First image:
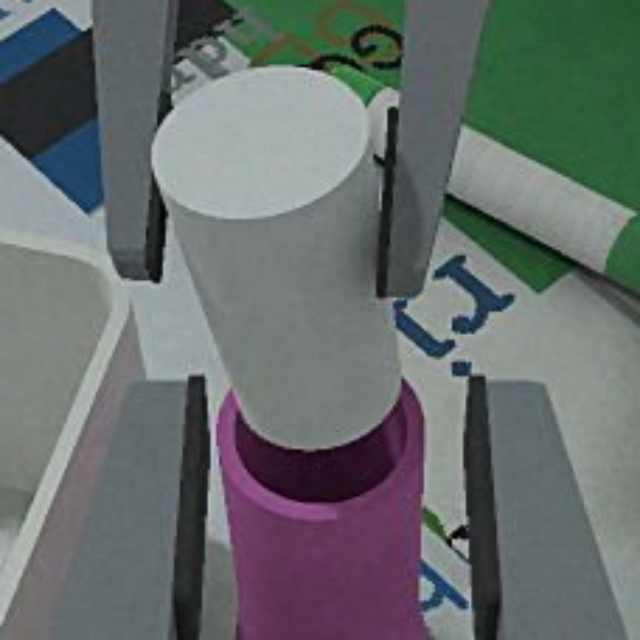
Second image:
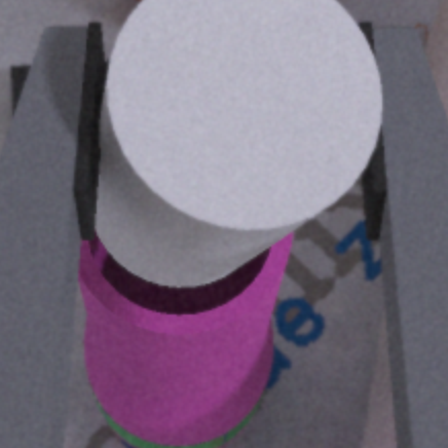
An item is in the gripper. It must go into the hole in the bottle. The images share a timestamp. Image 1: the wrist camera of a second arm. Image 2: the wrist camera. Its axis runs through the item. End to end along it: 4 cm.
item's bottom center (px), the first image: (319, 384)
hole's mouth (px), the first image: (320, 429)
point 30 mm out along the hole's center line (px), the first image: (313, 285)
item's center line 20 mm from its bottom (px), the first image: (291, 272)
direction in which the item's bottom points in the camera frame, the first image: [0.15, 0.59, 0.80]
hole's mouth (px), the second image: (180, 222)
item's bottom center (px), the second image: (180, 196)
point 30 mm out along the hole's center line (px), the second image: (181, 133)
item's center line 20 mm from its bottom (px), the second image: (208, 151)
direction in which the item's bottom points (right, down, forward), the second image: [-0.18, 0.27, 0.95]
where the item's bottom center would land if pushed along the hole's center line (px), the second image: (179, 222)
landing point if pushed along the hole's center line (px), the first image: (321, 429)

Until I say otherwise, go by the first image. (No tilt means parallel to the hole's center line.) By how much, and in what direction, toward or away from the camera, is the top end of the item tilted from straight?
6° away from the camera

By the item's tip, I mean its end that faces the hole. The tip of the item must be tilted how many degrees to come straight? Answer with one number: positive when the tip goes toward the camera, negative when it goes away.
-6°

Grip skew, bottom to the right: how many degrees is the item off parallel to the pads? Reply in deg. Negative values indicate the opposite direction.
10

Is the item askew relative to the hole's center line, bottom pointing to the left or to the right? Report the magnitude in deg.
right, 7°

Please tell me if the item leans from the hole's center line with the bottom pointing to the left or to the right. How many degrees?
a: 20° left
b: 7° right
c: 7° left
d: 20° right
b

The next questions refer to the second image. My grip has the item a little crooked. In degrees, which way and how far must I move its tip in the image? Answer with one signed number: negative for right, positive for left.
-8°

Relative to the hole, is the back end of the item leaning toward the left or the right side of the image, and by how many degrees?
Toward the right side, 8 degrees
